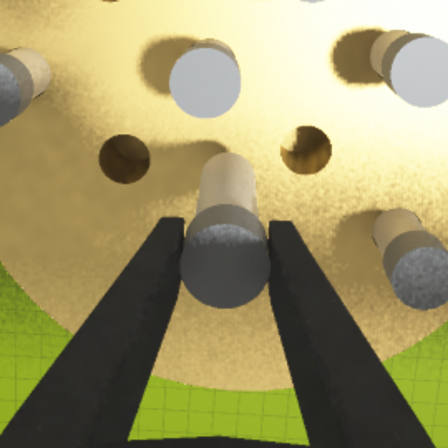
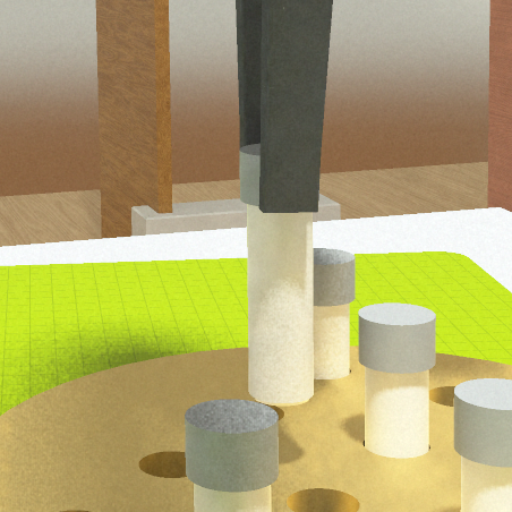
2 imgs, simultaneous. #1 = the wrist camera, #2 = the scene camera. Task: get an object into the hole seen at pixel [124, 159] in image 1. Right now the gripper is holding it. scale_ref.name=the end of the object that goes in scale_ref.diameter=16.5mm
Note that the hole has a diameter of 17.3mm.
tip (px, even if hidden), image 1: (228, 177)
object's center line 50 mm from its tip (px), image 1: (225, 241)
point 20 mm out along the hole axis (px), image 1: (114, 177)
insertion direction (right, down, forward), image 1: [-0.01, -0.20, 0.98]
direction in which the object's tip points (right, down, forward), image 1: [-0.01, -0.20, 0.98]
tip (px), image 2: (281, 395)
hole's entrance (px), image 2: (253, 413)
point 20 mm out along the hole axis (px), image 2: (252, 344)
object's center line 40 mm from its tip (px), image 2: (279, 243)
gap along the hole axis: 17.7 mm
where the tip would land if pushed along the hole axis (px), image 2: (281, 461)
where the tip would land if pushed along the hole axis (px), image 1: (228, 160)

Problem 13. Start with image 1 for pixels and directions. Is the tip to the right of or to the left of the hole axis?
right

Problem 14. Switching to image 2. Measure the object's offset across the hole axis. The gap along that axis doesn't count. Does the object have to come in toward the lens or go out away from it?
out
